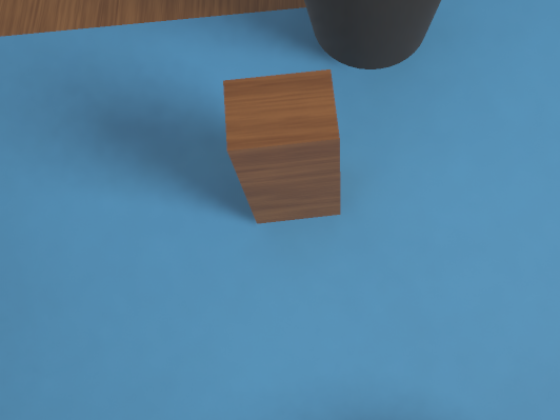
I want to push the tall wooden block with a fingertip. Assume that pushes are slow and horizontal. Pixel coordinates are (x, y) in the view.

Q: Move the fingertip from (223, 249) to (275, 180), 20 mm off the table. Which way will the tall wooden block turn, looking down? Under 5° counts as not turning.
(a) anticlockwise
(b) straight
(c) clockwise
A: c
